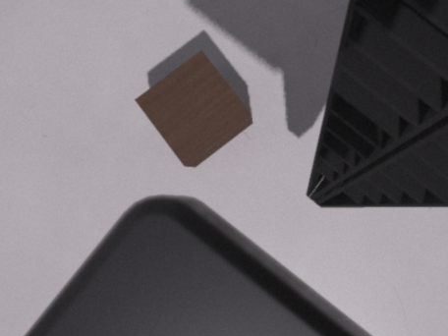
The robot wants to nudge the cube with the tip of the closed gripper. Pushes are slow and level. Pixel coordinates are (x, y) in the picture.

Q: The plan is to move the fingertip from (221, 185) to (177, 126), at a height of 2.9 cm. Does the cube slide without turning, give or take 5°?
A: No
